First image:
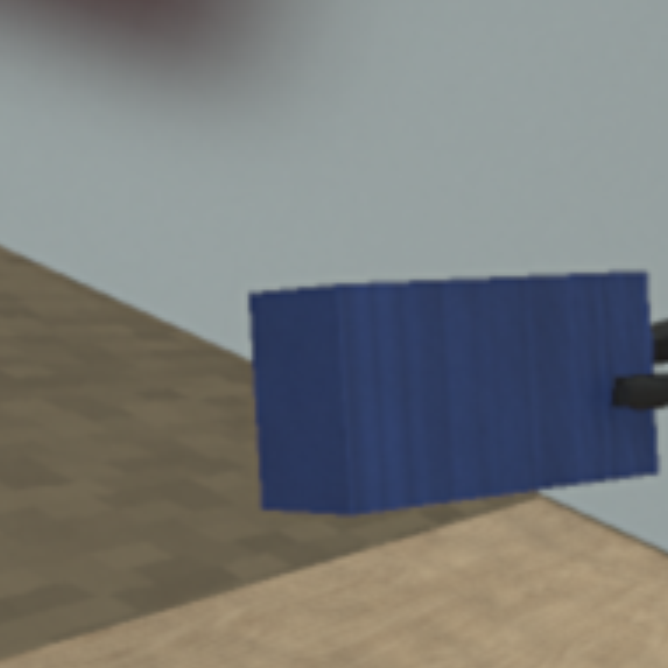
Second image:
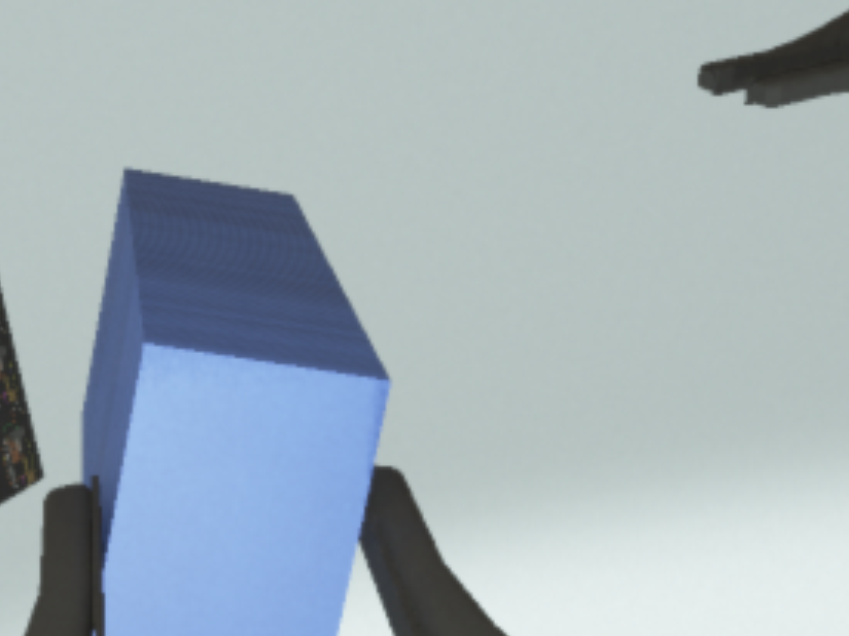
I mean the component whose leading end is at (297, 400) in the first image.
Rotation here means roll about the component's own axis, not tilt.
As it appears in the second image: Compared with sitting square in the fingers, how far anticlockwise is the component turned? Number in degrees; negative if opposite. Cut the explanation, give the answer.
-12.8
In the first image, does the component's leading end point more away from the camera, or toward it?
Toward
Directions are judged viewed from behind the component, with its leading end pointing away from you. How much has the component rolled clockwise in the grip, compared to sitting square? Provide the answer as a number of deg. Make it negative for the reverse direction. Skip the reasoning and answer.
12.8
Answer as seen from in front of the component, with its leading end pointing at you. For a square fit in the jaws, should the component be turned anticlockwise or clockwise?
Clockwise
